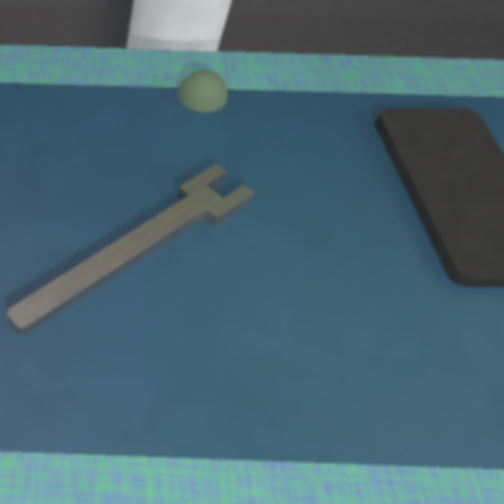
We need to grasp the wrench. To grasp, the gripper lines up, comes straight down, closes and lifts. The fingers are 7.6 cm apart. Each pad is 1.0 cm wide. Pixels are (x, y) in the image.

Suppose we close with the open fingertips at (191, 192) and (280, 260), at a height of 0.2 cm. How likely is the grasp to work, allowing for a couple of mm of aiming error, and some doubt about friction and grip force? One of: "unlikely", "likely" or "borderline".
unlikely
